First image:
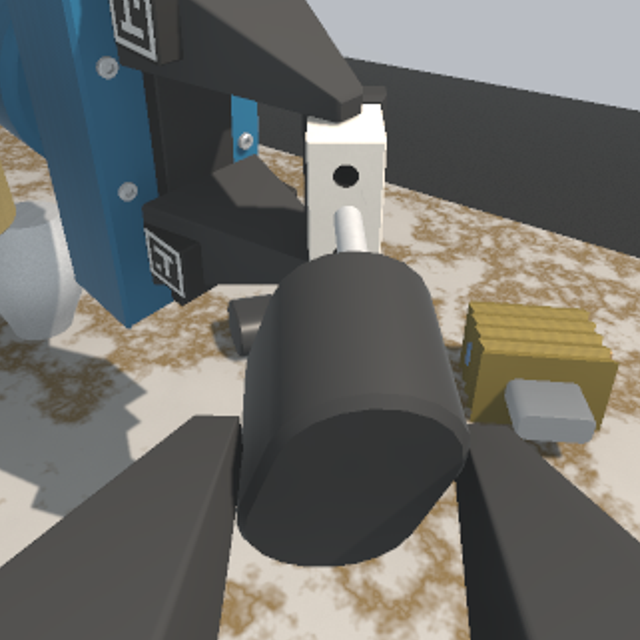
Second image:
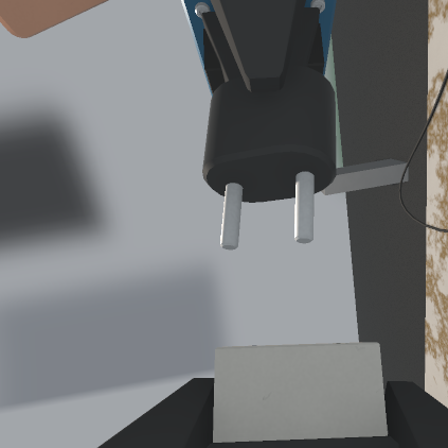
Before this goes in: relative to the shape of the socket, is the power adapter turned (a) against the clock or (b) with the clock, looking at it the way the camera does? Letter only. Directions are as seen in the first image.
b
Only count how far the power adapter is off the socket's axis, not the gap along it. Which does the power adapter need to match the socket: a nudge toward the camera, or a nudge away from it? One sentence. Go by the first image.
It needs a nudge away from the camera.
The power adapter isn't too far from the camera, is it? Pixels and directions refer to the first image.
No, it isn't.
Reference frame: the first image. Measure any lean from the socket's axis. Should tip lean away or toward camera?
away
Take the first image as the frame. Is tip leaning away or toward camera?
toward
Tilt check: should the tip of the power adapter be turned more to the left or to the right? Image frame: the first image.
right
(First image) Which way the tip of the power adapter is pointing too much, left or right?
It points too much to the left.
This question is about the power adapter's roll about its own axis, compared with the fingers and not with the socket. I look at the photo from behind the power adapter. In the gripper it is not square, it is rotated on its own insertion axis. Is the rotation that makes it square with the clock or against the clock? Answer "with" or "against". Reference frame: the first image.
against
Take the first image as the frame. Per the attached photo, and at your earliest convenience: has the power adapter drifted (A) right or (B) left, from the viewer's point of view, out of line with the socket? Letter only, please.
B
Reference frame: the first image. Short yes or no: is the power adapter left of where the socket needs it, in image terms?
Yes
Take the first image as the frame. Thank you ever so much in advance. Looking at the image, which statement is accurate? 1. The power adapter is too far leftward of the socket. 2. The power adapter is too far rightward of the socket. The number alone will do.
1
